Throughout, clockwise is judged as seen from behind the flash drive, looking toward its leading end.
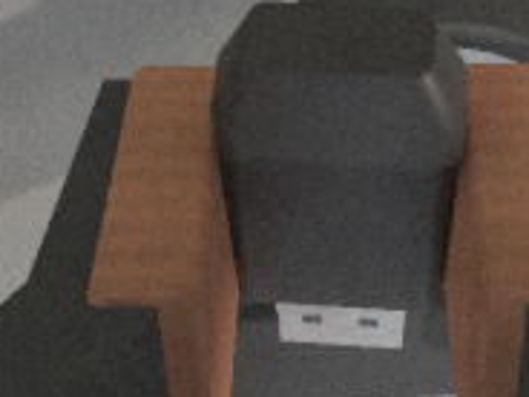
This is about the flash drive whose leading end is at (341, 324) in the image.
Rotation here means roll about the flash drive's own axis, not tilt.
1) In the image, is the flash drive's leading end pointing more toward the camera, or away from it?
Away
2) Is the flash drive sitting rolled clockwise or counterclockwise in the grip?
Clockwise
